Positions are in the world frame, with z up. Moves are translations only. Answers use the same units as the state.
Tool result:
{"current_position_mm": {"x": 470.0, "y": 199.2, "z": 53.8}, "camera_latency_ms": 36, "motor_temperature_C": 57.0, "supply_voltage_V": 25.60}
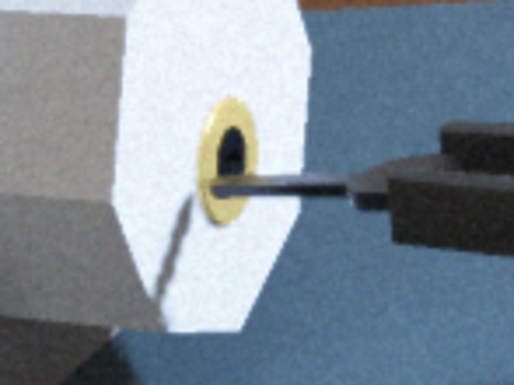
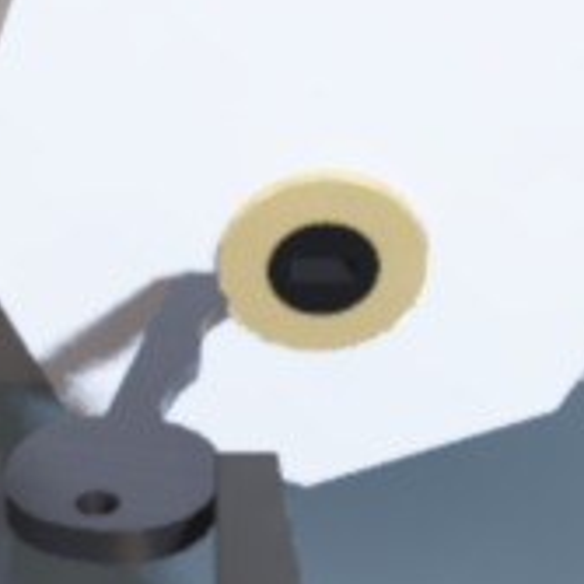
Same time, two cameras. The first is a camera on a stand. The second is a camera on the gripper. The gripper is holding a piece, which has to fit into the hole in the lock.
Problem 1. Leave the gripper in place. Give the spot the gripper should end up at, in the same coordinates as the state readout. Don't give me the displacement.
{"x": 470.0, "y": 199.2, "z": 53.8}
